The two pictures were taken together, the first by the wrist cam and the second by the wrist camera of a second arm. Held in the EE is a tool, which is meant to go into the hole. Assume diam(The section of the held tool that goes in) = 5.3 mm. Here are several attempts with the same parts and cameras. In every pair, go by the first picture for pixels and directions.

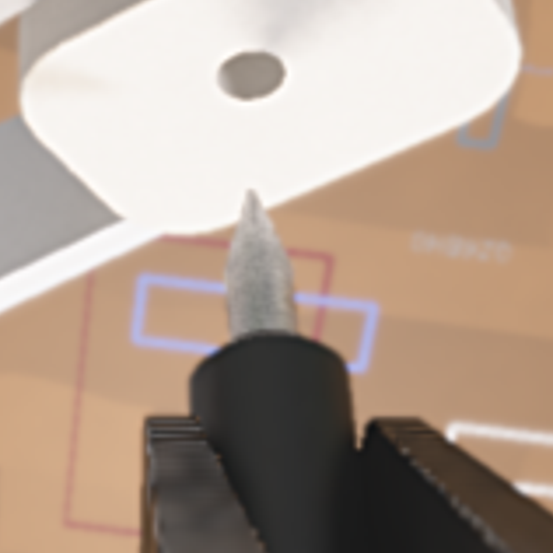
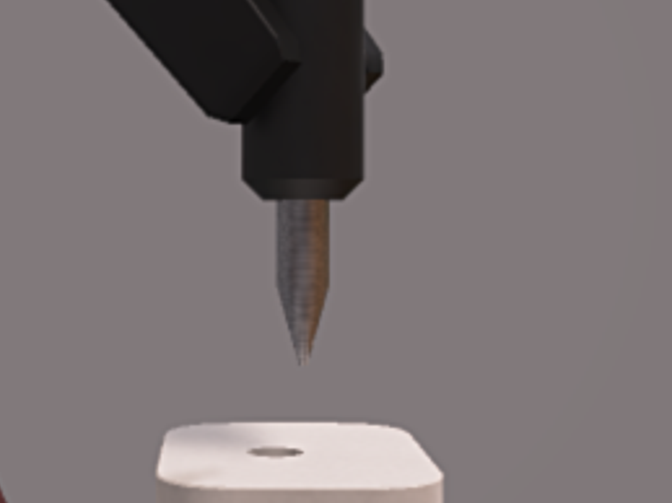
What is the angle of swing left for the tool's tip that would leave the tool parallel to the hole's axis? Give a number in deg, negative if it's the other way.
0
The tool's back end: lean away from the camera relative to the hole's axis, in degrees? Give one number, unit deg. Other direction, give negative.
0
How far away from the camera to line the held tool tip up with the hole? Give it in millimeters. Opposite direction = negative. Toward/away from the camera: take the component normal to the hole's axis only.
-3.4
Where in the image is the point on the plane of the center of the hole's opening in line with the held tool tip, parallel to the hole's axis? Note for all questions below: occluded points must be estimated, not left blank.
(243, 106)

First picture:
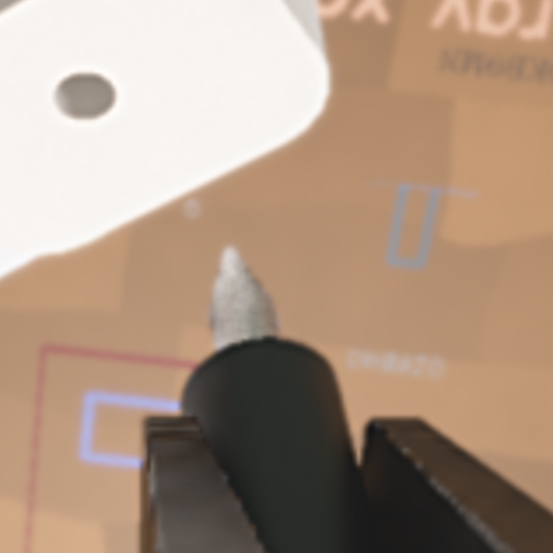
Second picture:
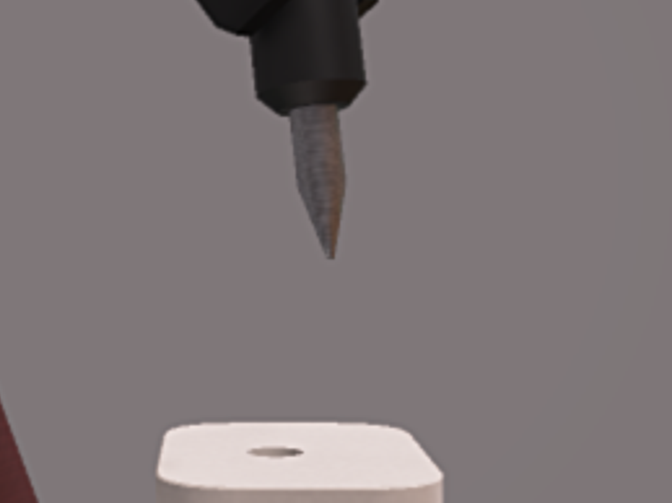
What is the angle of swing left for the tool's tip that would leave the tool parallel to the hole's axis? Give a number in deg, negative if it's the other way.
-3
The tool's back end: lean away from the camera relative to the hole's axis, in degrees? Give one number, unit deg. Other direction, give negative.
-9
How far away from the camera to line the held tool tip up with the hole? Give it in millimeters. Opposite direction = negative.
-1.0
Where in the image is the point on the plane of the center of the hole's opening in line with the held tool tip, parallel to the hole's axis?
(213, 94)

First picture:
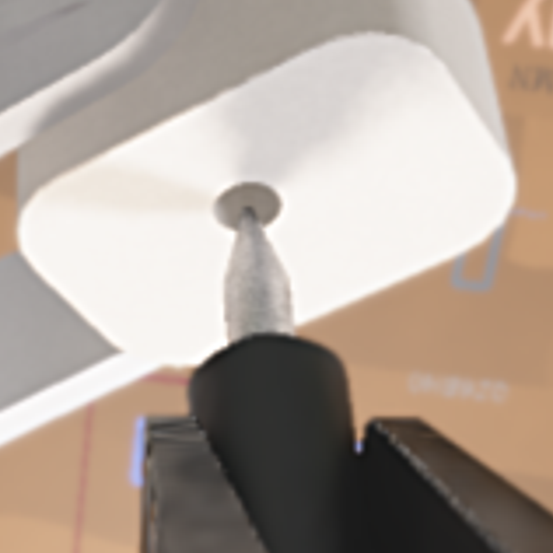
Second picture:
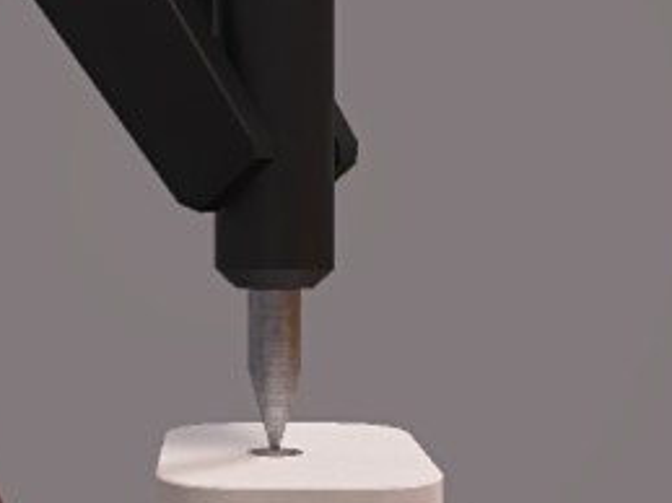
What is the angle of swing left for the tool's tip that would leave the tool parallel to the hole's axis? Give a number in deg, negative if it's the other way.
0
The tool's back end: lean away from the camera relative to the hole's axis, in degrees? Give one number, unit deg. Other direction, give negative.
0
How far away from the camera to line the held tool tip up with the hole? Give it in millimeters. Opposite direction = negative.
0.0
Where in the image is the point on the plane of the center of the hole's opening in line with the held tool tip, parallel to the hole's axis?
(247, 207)

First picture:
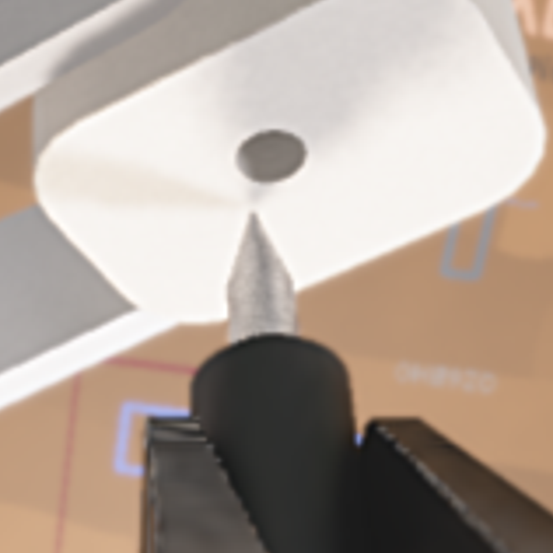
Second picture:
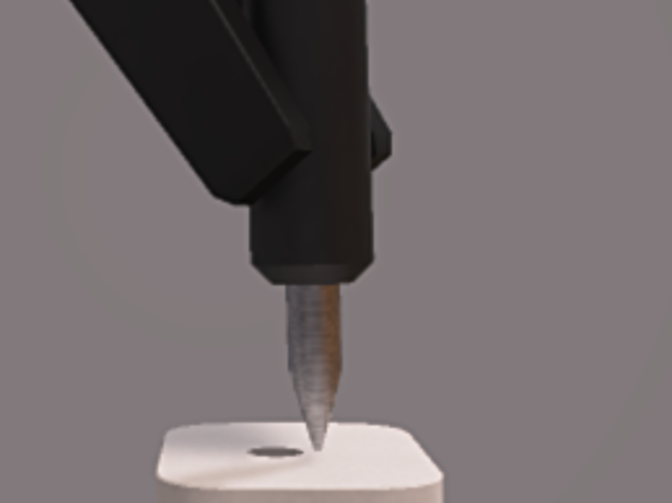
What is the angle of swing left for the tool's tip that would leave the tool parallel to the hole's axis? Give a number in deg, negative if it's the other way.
1
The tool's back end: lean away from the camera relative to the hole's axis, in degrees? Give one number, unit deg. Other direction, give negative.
-2
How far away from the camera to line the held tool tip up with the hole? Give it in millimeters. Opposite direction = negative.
-5.2
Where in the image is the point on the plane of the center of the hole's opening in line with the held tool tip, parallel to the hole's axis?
(252, 207)

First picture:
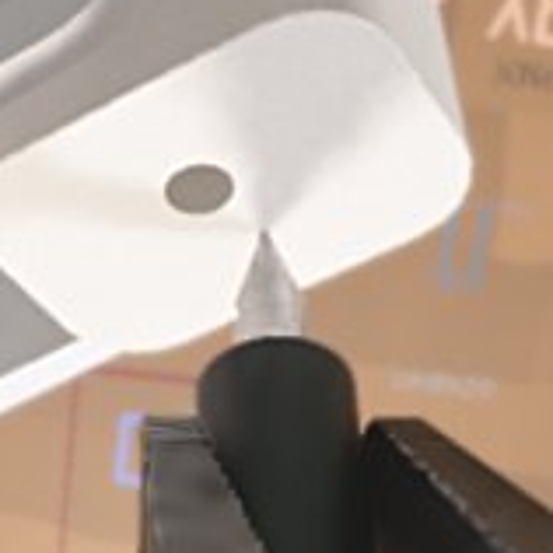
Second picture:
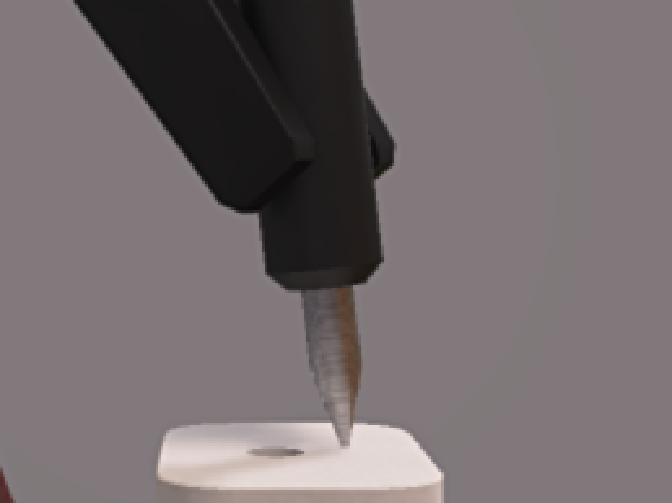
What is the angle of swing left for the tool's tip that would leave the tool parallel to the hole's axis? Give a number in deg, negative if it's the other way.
2
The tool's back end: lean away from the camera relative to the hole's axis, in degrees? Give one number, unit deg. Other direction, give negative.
-6
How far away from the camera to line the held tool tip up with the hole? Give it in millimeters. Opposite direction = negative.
-5.6
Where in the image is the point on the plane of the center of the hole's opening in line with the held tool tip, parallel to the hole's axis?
(264, 232)

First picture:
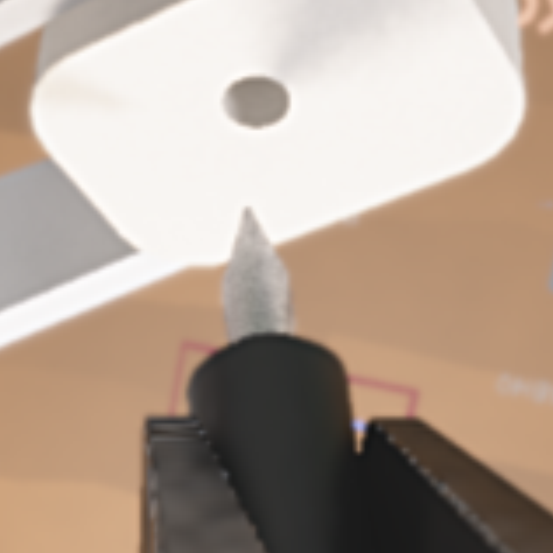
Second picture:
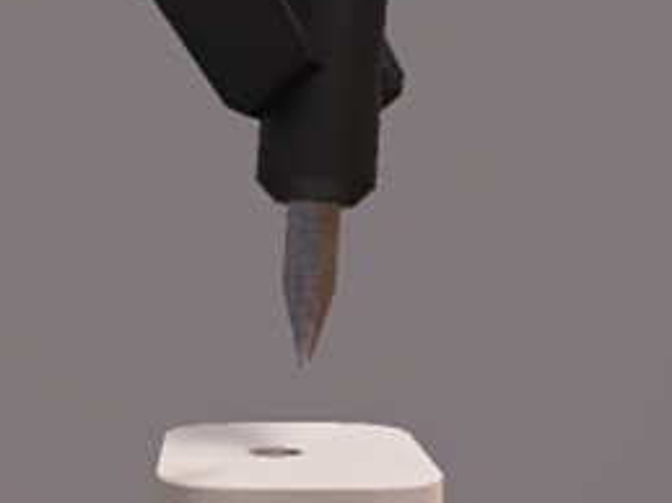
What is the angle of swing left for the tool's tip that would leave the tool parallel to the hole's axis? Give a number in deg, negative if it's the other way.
-7
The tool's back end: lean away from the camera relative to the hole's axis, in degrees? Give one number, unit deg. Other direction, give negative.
1
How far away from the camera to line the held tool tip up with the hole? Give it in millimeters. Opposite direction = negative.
-3.4
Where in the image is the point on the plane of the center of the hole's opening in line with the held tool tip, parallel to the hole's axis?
(251, 134)
